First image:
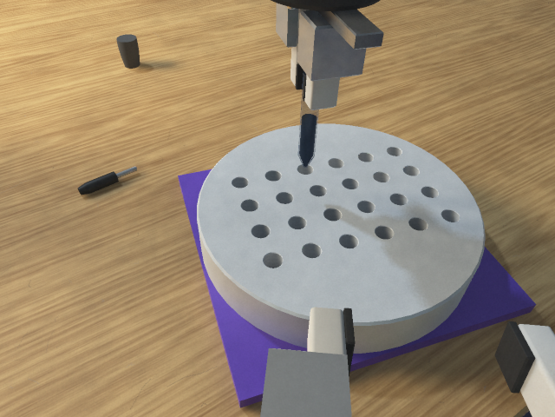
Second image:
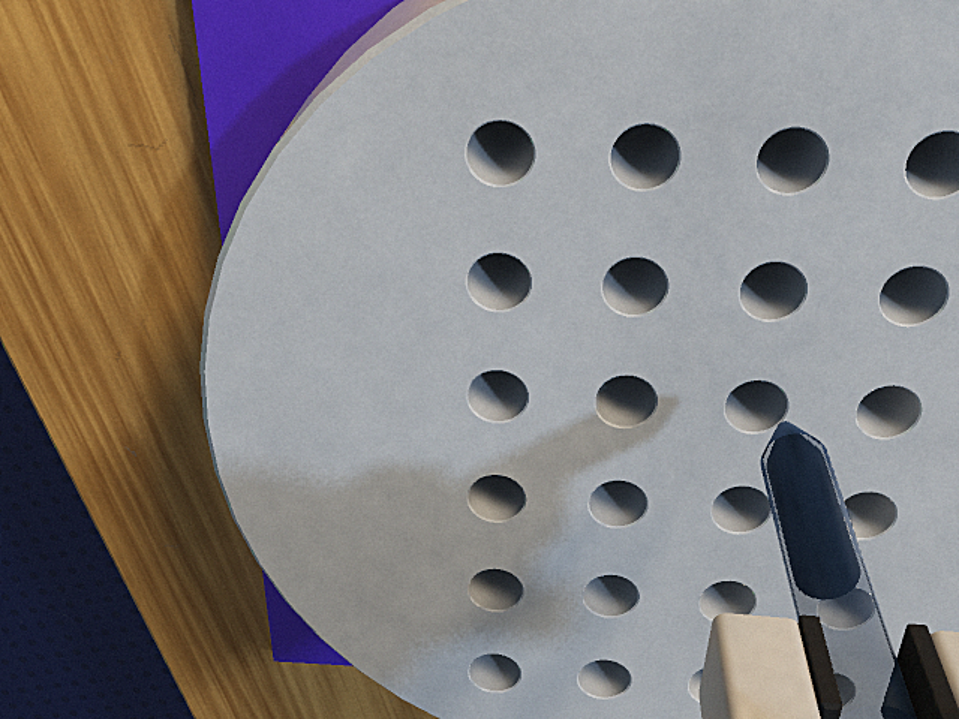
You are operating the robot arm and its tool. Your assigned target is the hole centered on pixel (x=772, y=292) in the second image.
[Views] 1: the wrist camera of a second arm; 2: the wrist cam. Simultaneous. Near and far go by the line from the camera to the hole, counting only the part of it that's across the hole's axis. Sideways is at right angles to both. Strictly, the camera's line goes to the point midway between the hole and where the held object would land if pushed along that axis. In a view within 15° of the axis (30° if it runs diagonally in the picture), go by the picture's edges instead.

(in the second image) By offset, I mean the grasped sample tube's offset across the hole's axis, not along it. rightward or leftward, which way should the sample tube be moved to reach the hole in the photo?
rightward

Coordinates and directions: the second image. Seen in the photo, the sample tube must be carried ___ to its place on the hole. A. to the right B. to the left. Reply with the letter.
A

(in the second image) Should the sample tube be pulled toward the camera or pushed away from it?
pulled

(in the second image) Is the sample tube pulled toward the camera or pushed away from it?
pushed

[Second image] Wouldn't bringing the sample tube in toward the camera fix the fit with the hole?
Yes
